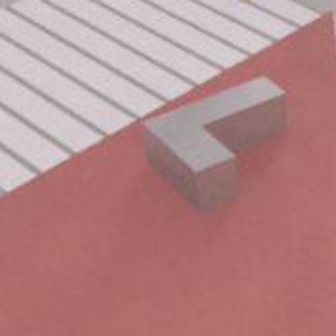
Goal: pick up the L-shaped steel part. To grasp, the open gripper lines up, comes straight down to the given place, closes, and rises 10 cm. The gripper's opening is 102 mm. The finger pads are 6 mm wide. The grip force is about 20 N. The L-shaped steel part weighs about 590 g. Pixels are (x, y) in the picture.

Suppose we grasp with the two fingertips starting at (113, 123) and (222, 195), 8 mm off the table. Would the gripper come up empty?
Yes.
